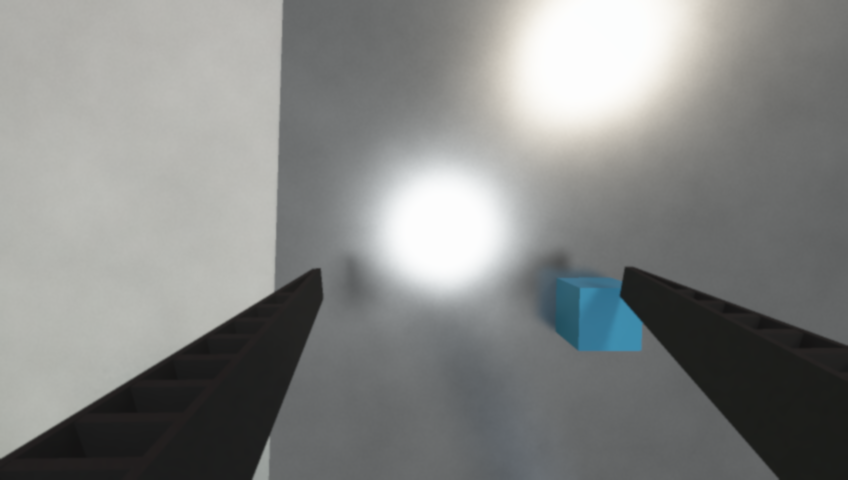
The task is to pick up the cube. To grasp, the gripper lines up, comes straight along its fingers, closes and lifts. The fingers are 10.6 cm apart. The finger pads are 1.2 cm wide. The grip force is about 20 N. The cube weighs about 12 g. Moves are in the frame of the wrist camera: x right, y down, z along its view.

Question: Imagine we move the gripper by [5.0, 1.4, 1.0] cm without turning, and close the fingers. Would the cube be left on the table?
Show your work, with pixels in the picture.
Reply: Open fingertips: [462, 318] and [738, 316]
Their height above the table: 1.8 cm
Way in: clear.
The fingers overlap it by 0.7 cm from their tips.
Width at the pads: 2.2 cm
Once gripped, the pads press on it head-on.
Weight: about 12 g
Center of mass: [595, 311]
The pads can hold that.
Answer: No.
